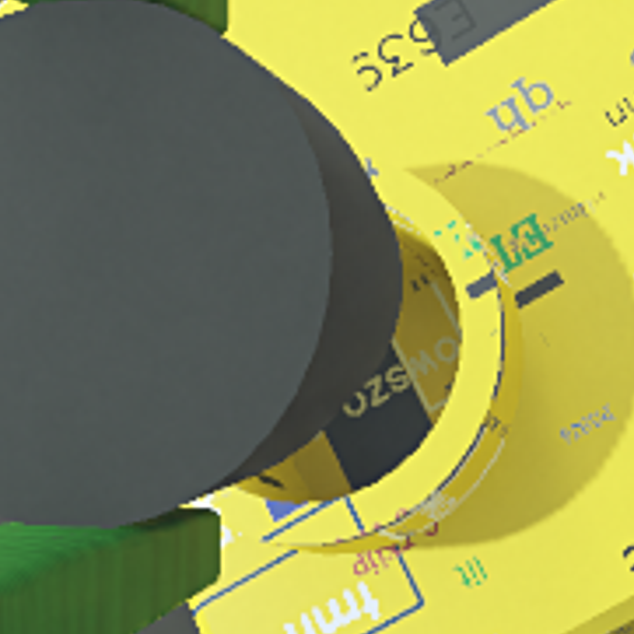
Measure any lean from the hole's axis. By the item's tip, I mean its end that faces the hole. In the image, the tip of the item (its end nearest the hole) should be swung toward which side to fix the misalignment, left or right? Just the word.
right
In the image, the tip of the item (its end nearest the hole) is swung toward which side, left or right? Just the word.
left
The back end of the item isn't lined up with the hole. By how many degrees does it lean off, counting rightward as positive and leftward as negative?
+2.6°
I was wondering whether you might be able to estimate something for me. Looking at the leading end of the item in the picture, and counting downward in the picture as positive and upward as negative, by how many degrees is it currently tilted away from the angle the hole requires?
-11.6°
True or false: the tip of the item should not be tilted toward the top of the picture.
True
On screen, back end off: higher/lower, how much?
Lower, 11.6°
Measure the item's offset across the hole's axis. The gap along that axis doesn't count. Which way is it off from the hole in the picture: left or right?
Right
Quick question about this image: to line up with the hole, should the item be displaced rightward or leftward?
It should be displaced leftward.
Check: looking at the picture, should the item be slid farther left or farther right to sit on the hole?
Farther left
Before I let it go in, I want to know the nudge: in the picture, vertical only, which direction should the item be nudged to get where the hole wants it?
Up
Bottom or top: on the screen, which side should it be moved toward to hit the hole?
top
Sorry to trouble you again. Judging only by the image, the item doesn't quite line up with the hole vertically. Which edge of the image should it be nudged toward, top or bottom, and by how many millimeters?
Top, 1 mm
